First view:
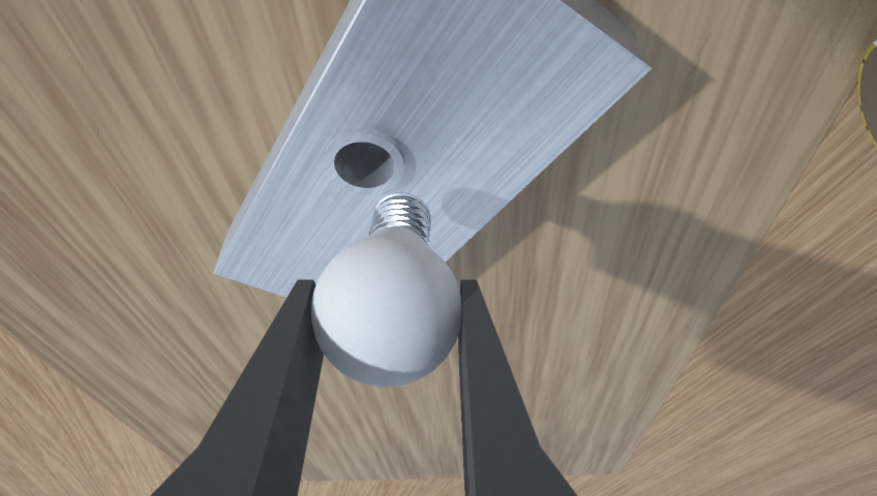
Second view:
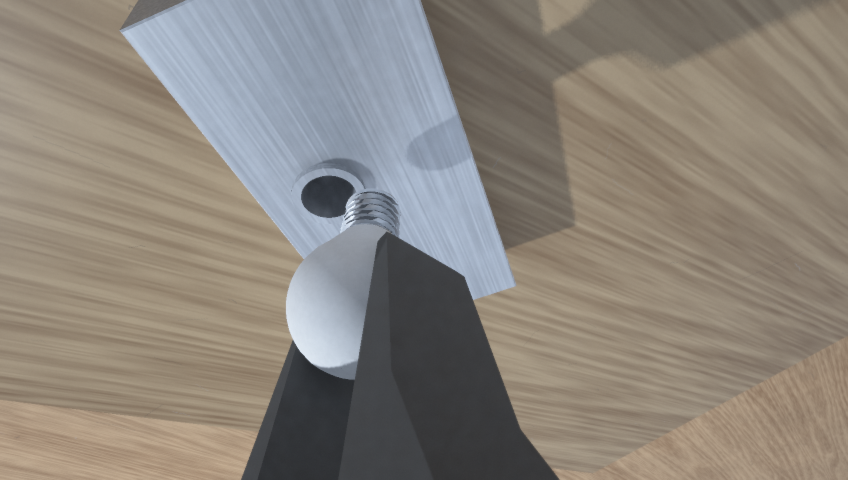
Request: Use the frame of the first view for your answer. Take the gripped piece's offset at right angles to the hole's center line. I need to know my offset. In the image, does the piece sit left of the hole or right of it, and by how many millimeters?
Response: Right of it, 8.7 mm

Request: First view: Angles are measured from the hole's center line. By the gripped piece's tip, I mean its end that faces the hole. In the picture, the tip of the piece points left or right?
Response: right

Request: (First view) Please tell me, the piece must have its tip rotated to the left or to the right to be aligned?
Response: To the left.

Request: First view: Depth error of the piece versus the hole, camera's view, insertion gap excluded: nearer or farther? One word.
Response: farther

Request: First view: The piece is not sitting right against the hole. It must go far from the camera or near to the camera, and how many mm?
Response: Near to the camera, by 4.7 mm.

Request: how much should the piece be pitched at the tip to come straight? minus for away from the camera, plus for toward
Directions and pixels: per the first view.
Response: +9°
